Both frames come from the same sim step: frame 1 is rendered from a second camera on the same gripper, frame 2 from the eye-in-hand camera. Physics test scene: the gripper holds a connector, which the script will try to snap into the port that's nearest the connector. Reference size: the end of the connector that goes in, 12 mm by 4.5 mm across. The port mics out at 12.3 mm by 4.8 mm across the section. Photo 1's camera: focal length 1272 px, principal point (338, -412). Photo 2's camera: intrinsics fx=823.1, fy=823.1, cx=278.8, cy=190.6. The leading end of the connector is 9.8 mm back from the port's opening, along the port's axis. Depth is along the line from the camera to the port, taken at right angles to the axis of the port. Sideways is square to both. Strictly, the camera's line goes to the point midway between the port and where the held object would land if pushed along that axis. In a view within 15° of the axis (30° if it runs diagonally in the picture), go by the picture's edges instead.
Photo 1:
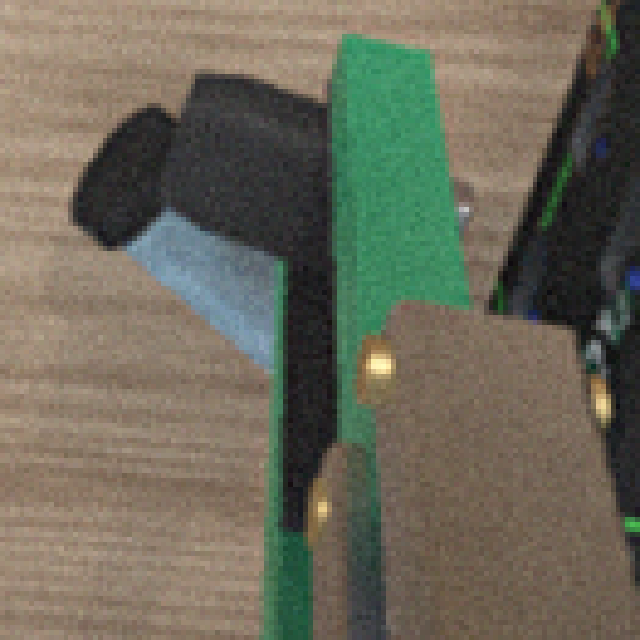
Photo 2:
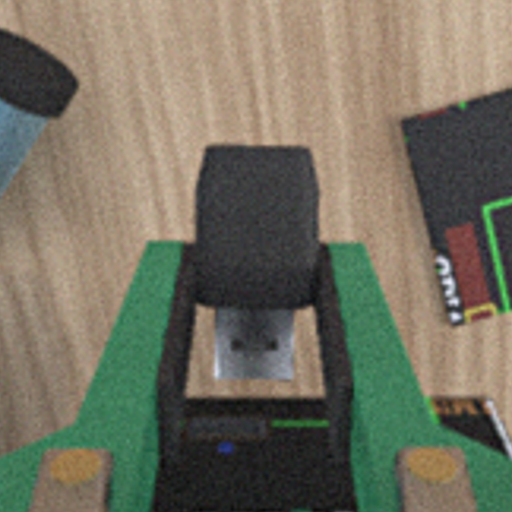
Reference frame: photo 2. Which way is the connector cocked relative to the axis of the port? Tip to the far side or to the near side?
near side

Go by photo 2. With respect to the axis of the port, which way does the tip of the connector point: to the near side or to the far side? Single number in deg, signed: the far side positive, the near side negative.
-10

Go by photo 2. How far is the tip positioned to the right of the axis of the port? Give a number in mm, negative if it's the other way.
4

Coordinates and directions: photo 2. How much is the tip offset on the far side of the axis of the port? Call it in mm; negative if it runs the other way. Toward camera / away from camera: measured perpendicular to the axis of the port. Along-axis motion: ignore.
0

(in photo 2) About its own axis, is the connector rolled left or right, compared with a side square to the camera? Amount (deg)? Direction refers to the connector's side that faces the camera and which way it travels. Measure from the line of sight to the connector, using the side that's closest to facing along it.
0°

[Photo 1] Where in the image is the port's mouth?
(527, 282)

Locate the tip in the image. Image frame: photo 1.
(458, 237)

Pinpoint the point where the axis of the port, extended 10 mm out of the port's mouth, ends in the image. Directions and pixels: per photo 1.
(447, 265)

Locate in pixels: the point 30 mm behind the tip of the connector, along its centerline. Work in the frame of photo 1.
(220, 150)

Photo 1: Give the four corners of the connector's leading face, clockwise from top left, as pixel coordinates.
(474, 184), (472, 212), (442, 290), (445, 261)

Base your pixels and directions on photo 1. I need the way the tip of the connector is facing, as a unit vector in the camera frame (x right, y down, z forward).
[0.95, 0.30, -0.09]

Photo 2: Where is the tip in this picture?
(254, 374)

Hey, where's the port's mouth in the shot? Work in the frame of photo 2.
(227, 428)

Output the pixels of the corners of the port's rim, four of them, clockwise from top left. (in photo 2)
(189, 419), (265, 419), (265, 437), (187, 437)

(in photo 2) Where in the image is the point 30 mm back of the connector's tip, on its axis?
(257, 184)

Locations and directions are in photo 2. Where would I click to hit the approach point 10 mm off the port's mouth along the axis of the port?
(226, 374)

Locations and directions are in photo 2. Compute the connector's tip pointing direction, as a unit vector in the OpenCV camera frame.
[-0.02, 0.99, 0.16]

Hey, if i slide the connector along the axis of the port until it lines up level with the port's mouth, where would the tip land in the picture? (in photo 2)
(253, 427)

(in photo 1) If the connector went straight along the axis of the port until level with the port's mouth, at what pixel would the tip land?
(537, 254)

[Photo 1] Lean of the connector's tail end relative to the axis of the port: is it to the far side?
yes

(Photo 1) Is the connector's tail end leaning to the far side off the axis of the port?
yes

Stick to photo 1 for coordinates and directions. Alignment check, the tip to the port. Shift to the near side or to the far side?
far side

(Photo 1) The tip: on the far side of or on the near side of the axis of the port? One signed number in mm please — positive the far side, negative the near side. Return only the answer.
-3
